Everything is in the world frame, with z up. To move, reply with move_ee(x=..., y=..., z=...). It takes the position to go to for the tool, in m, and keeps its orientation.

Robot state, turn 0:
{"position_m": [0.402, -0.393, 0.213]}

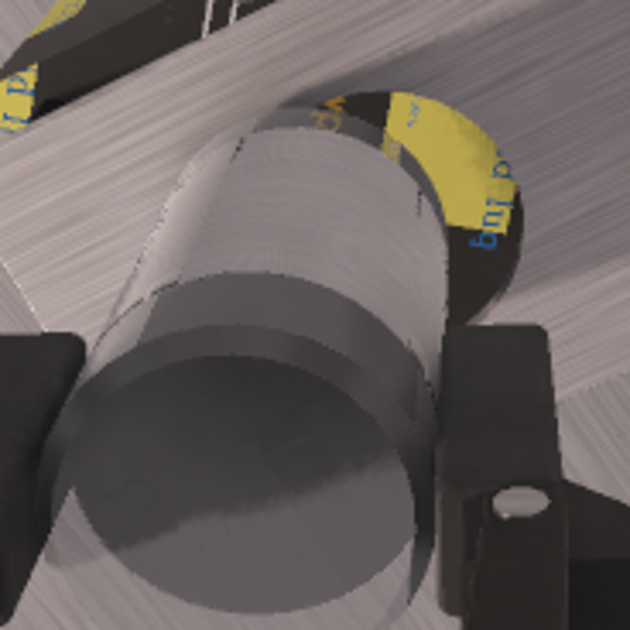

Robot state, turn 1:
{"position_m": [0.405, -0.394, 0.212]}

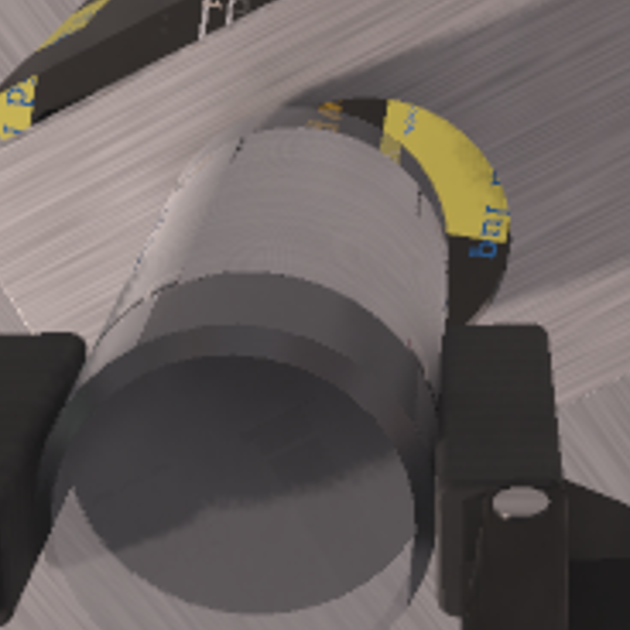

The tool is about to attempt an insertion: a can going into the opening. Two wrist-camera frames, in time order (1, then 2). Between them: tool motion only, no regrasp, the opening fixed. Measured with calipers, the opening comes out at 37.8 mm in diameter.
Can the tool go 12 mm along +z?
move_ee(x=0.405, y=-0.394, z=0.224)
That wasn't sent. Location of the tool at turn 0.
[0.402, -0.393, 0.213]
